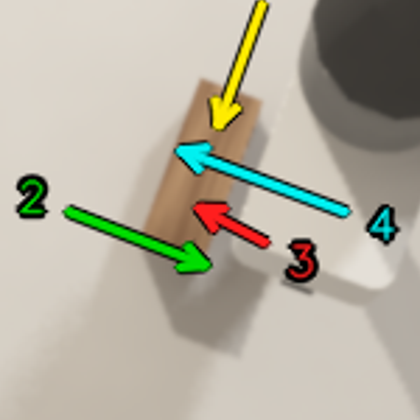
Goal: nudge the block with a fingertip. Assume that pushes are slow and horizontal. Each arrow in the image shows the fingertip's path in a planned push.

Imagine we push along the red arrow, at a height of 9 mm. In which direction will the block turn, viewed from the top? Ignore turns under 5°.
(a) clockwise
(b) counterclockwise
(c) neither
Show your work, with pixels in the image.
The push goes from [265, 242] to [199, 208].
In the image, it goes mostly left.
The center of mass is at [200, 174].
The push's line passes below the center of mass.
Pushing left, below the center of mass, turns it clockwise.
Answer: a
